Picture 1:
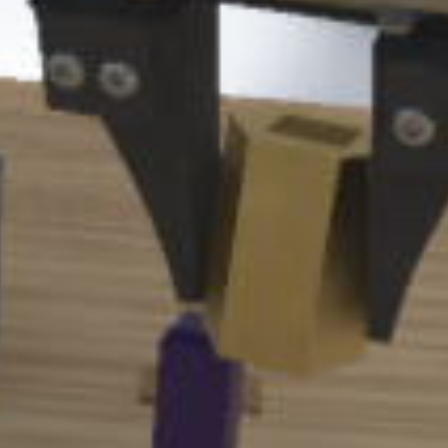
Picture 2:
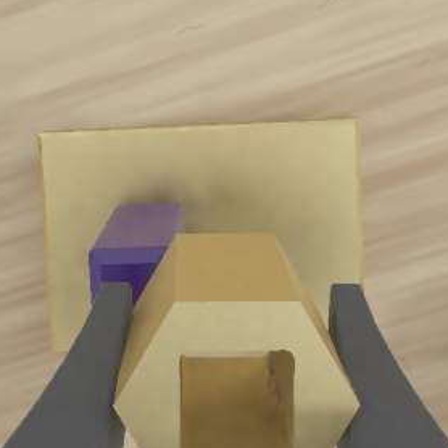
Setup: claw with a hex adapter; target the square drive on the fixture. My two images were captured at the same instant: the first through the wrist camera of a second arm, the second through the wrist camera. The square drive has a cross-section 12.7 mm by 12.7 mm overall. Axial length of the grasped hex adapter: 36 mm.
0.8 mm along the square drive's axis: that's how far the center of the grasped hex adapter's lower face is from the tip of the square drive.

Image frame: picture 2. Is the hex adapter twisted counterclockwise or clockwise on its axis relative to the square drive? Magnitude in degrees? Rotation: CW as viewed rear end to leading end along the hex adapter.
Clockwise, 2.7°
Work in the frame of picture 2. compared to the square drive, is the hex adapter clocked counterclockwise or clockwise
clockwise
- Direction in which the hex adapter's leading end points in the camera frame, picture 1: [-0.17, 0.92, 0.36]
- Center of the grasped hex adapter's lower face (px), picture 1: (280, 340)
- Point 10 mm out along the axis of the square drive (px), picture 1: (210, 266)
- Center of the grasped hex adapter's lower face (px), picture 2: (224, 313)
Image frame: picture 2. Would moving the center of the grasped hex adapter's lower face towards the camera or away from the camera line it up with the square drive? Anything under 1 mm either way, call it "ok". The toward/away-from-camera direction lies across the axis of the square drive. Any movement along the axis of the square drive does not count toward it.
ok
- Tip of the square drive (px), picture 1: (205, 322)
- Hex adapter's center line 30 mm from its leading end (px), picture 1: (309, 164)
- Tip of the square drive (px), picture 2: (131, 292)
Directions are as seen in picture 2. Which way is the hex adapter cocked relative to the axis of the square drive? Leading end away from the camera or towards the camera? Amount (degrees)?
Away, 0.6°
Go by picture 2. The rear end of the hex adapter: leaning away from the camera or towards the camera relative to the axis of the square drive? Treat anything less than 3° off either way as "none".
none
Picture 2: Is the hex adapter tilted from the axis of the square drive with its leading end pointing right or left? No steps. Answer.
Left
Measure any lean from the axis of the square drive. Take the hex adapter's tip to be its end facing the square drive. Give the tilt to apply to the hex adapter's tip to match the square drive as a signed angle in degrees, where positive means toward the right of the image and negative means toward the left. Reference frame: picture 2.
+2.7°
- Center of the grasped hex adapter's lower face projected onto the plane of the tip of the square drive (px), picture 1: (280, 345)
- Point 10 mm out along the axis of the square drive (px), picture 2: (123, 311)
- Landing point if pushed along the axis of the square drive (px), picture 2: (224, 312)
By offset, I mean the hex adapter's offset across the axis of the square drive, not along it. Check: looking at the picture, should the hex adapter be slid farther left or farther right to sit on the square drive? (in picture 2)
Farther left
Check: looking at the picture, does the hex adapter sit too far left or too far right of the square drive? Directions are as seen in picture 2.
Too far right
